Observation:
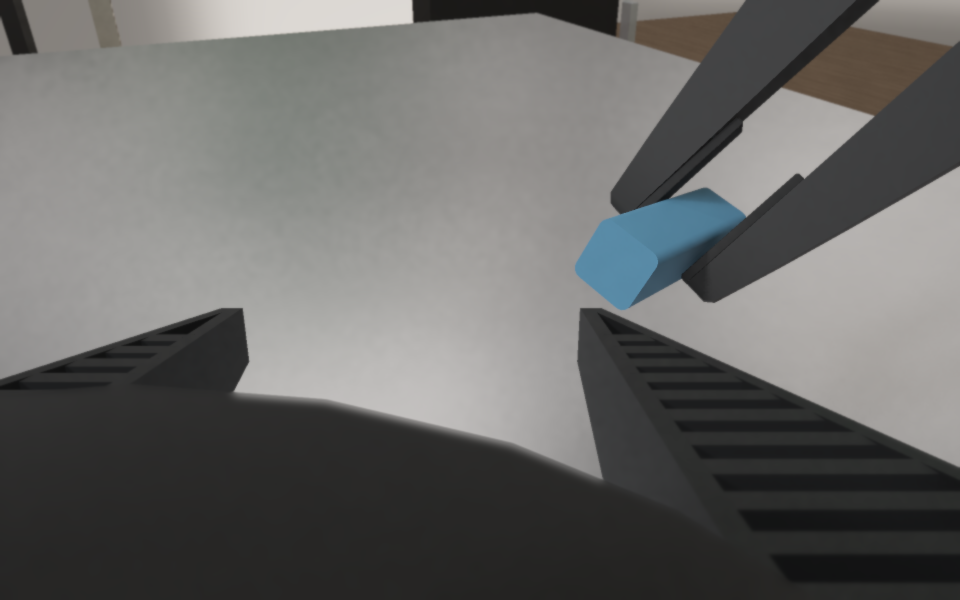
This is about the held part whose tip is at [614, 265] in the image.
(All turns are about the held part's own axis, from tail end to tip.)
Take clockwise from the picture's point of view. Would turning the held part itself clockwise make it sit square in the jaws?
Yes

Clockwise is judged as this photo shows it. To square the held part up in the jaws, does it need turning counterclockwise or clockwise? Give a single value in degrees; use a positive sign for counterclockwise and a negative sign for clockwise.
-9.1

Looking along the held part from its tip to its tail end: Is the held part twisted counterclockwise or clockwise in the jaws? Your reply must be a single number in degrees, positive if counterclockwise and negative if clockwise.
9.1

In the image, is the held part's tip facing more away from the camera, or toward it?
Toward
